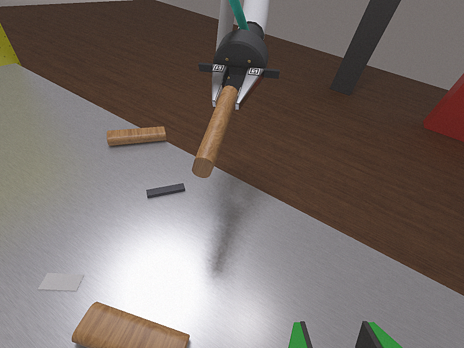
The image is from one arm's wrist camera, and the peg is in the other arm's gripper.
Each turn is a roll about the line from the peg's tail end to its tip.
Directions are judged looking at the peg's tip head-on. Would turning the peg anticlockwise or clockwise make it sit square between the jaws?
anticlockwise

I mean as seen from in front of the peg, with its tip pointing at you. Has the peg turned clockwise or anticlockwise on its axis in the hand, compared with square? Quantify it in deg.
clockwise, 20°
